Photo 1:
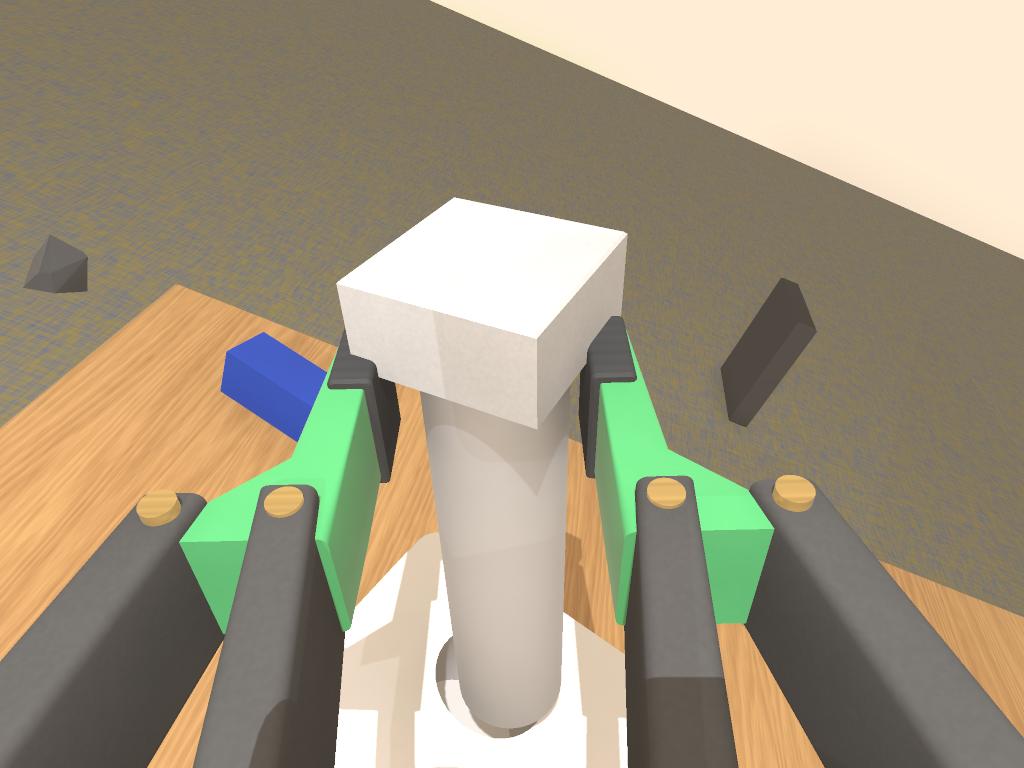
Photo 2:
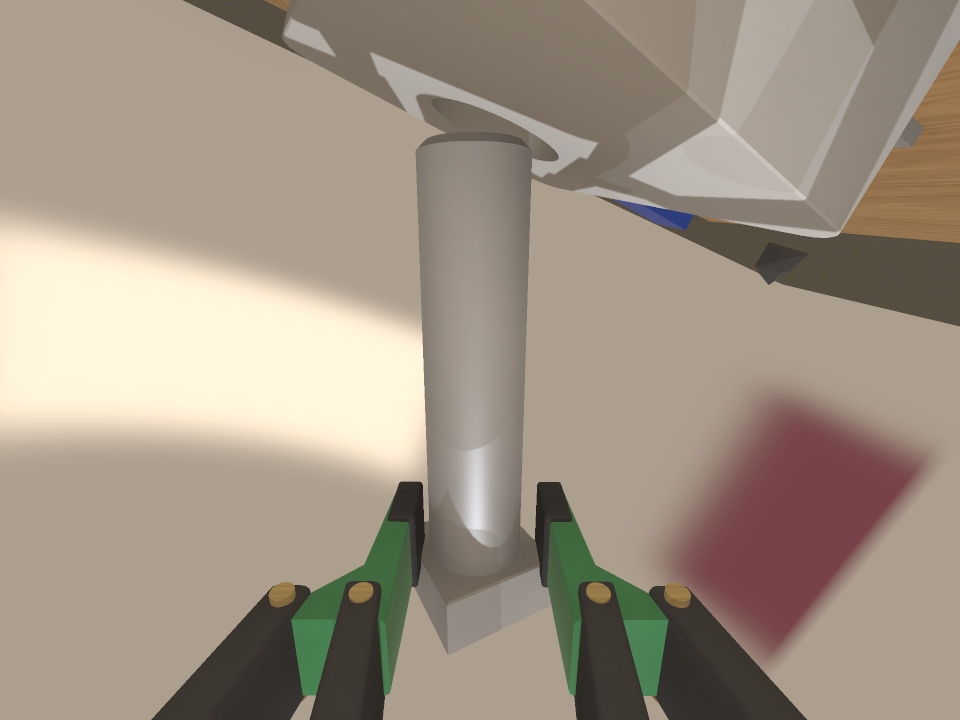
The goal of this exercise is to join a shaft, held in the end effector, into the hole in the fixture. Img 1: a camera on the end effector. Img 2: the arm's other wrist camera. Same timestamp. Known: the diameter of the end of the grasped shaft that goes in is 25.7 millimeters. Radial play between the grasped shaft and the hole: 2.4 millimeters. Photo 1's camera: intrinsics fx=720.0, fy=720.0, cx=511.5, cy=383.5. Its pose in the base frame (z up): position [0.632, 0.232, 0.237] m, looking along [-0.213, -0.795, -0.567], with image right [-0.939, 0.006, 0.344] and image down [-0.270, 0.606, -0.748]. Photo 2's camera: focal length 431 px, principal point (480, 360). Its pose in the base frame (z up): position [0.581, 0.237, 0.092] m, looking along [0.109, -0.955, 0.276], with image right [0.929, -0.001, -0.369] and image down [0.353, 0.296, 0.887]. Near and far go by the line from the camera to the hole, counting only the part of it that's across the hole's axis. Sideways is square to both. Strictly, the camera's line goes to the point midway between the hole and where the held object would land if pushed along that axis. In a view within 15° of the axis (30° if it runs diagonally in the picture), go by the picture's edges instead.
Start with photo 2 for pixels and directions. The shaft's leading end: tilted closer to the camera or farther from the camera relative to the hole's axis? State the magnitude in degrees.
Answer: Farther, 2°

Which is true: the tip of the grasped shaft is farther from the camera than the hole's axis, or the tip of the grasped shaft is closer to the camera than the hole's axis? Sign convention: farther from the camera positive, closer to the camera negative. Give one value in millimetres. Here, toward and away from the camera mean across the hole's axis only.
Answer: -2.2

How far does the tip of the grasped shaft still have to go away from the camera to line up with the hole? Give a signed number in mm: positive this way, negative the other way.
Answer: 2.2

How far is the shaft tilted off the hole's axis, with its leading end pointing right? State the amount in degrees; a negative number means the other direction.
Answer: -22

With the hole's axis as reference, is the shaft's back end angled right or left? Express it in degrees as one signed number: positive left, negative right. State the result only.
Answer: -22
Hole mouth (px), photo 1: (492, 679)
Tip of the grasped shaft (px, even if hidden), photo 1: (510, 682)
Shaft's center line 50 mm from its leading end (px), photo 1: (504, 556)
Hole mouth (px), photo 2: (495, 132)
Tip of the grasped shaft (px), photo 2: (474, 142)
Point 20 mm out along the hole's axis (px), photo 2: (463, 219)
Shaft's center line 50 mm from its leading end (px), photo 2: (474, 360)
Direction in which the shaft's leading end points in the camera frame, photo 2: [0.00, -0.96, -0.28]
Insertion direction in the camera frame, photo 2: [0.37, -0.89, -0.28]
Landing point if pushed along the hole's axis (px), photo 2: (481, 123)
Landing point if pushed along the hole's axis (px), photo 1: (505, 690)

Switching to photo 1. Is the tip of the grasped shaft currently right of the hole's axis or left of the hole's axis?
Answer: Right
